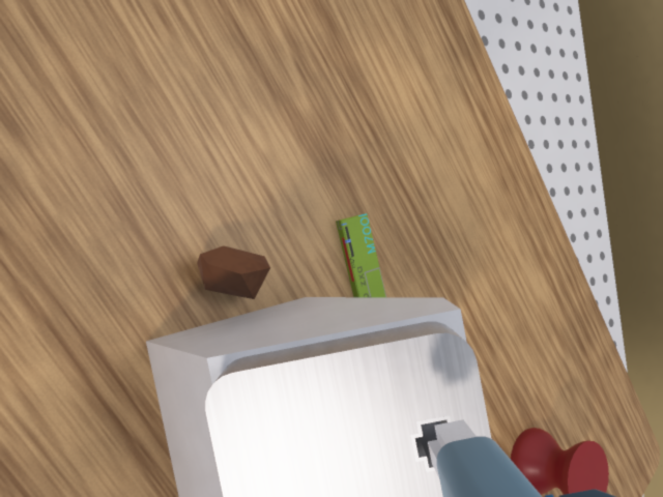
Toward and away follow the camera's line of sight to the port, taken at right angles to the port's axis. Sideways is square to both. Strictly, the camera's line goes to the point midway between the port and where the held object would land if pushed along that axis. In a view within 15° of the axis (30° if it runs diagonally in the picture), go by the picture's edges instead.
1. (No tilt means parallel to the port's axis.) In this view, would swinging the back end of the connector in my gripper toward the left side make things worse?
No
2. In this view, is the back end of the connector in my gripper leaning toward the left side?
No
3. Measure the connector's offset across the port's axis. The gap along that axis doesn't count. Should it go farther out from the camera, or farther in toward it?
Farther out from the camera, 8.8 mm.
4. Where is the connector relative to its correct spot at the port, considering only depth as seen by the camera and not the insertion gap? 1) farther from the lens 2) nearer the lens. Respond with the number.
2
